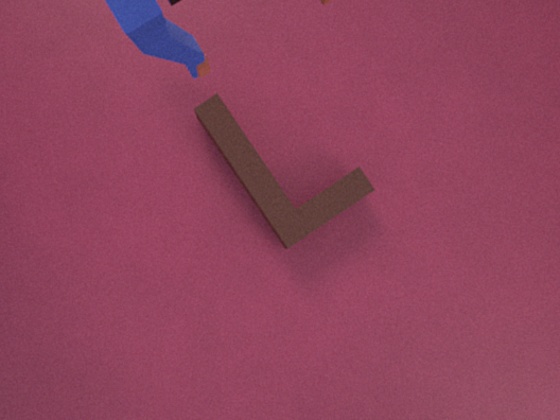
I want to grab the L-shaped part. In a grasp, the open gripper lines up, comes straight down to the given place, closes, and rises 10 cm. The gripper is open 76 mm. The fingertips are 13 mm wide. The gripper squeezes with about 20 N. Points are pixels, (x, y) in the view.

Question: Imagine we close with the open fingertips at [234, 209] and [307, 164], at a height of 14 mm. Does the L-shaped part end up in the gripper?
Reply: Yes
